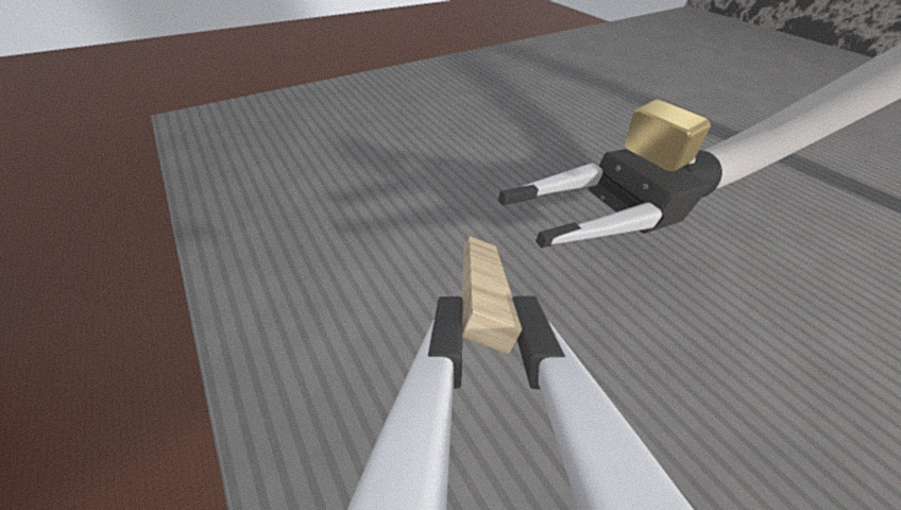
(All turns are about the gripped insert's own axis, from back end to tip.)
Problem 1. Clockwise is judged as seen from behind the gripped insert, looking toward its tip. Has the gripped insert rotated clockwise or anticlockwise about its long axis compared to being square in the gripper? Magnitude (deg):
clockwise, 22°
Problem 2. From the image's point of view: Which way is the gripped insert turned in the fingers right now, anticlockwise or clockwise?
clockwise
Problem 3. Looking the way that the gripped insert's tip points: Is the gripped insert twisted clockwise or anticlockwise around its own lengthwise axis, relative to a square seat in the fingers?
clockwise
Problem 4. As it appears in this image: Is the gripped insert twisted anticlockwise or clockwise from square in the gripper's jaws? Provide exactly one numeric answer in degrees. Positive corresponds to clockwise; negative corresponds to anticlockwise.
+22
